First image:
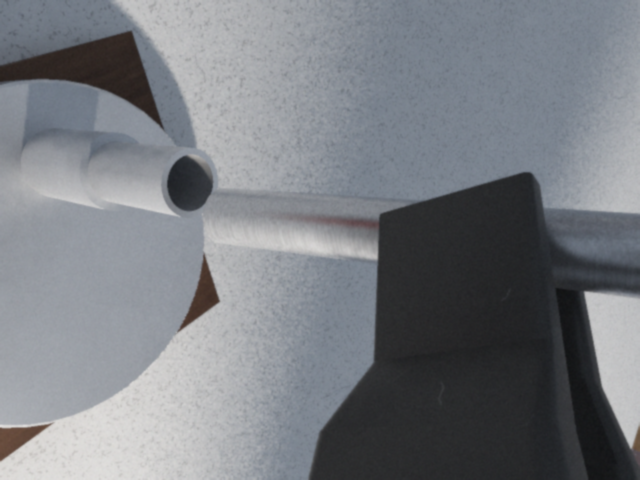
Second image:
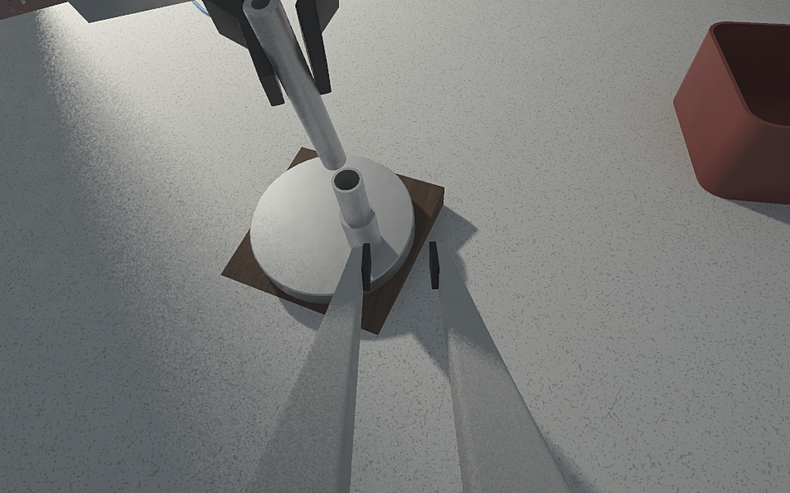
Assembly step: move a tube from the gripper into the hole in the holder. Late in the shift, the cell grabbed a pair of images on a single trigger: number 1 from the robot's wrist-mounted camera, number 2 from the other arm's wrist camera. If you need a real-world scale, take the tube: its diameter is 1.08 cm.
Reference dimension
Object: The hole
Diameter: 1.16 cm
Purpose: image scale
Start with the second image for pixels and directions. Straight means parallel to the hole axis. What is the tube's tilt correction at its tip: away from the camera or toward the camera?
The tip needs 5.5° toward the camera.

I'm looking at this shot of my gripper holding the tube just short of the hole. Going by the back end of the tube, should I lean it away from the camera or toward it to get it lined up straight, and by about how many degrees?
Away from the camera, 5.5°

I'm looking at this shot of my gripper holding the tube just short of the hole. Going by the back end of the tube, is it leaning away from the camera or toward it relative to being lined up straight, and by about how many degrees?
Toward the camera, 5.5°

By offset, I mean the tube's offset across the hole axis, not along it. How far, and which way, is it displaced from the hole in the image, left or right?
2.7 mm left

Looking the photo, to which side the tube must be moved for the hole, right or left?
Right

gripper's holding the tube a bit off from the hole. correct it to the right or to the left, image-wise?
to the right

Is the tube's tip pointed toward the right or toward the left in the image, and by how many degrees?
Toward the right, 4.4°

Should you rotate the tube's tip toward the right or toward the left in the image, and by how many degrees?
Toward the left, 4.4°

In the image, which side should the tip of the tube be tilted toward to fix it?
Left

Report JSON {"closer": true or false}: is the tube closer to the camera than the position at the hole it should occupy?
{"closer": false}
